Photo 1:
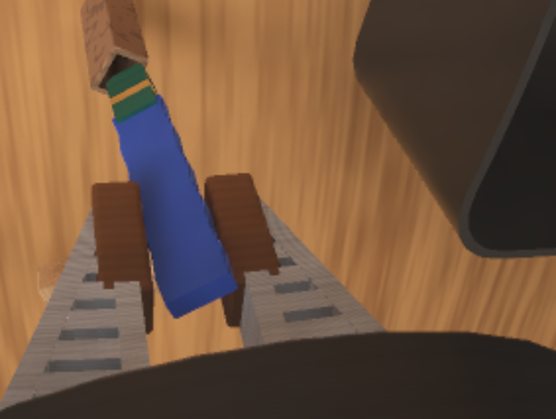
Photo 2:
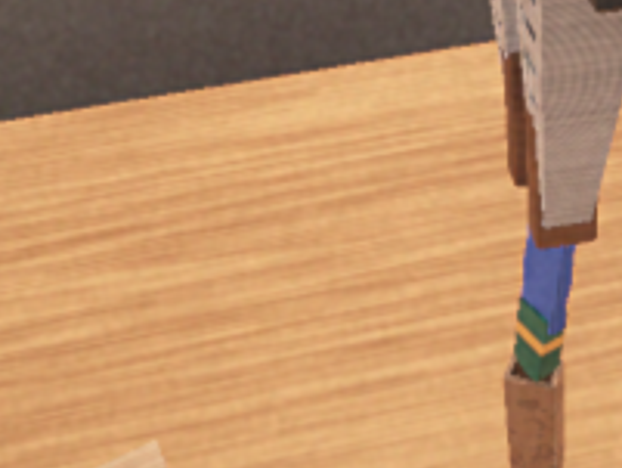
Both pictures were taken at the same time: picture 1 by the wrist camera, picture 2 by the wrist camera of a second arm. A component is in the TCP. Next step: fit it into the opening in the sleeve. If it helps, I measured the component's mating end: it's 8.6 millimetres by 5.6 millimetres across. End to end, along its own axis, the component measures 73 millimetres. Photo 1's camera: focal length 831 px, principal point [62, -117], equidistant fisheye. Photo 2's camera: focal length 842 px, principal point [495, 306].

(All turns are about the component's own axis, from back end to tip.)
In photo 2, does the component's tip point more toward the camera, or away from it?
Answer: away
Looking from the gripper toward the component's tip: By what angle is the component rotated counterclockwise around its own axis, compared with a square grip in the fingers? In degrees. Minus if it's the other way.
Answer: 27
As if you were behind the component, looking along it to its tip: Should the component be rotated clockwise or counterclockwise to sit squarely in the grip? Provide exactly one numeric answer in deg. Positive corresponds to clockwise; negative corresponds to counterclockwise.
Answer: 27
